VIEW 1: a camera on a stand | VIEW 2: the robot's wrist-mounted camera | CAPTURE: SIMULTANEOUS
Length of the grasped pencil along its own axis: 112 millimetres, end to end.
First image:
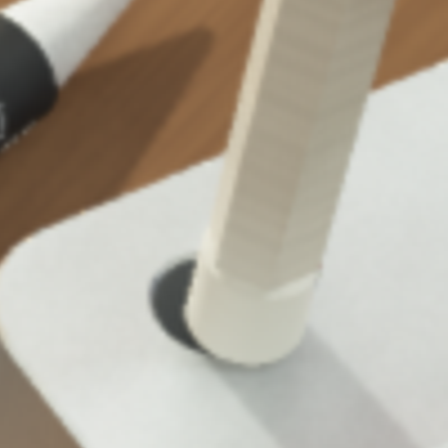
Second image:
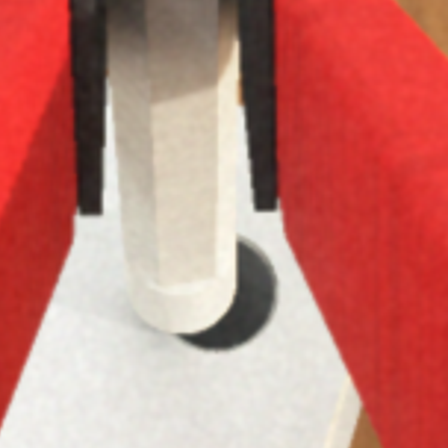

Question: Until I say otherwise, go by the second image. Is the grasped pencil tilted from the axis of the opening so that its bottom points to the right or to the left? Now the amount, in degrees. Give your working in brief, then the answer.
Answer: Bottom at [180, 284]
50 mm back along its center line: [172, 29]
If it were straight, that would be at [173, 45]
The difference has a component of 0.4 px to the left
At about 13.15 px/mm, that's 0.4 / 13.15 = 0.0 mm
Its top leans asin(0.0 / 50) = 0° that way
So: 0°
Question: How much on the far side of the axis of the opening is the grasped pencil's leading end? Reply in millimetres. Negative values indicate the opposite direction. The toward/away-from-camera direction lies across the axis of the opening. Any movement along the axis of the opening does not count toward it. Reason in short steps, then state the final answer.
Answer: The second image: bottom at [180, 284], opening at [215, 289]
The first image: bottom at [243, 324], opening at [216, 303]
Let g be the gap along the axis, d the offset away from the second image's camera, and s the offset to the right in the second image
s ≈ -3.3 mm
In the second image it looks 0.5 mm out along the axis: 0.35 g + 0.94 d + 0.02 s = 0.5
In the first image it looks -1.2 mm out along the axis: 0.65 g - 0.69 d + 0.32 s = -1.2
Solving: g = 0.3 mm, d = 0.5 mm
So: 0.5
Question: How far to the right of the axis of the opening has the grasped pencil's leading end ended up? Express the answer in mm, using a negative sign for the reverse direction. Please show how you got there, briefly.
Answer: Bottom at [180, 284], opening at [215, 289]
Gap along the axis ≈ 0.3 mm
Pushed straight in, it lands at [180, 285]
Its miss has a component of 34.5 px to the left
Scale that way ≈ 10.61 px/mm
Offset = 34.5 / 10.61 = 3.3 mm
So: -3.3
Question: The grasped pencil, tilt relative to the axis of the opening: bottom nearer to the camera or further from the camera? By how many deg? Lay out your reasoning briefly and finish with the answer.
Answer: If it were straight, the grasped pencil would be seen about 20° from end-on
It's seen about 22° from end-on
Its top leans 22 - 20 = 2° further from the camera, so its bottom points nearer to the camera
So: Nearer, 2°
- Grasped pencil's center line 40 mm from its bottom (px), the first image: [322, 21]
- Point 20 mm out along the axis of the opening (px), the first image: [256, 154]
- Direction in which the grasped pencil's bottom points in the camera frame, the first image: [0.01, 0.57, 0.82]
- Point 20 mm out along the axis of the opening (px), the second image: [215, 207]
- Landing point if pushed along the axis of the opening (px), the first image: [243, 325]
